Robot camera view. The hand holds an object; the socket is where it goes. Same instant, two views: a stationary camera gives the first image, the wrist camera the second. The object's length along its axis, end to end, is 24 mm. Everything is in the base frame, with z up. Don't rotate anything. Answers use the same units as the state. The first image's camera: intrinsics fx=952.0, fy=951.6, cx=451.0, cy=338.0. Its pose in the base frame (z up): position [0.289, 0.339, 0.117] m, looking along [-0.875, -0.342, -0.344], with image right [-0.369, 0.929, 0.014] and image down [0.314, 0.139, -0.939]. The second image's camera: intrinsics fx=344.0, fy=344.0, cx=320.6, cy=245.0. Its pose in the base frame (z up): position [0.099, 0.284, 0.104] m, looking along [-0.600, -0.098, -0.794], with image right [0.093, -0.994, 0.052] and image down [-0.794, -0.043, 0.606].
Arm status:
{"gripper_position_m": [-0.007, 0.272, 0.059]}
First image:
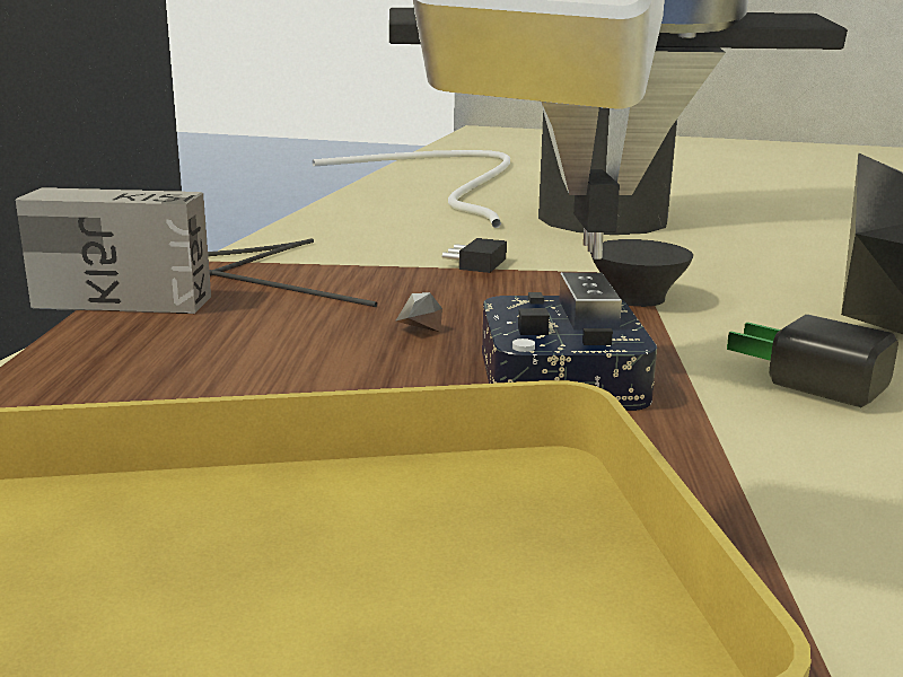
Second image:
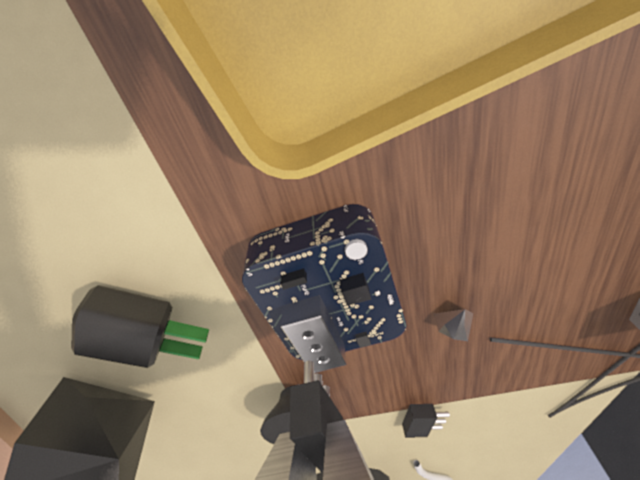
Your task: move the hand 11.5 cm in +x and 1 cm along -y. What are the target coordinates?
[0.108, 0.262, 0.059]
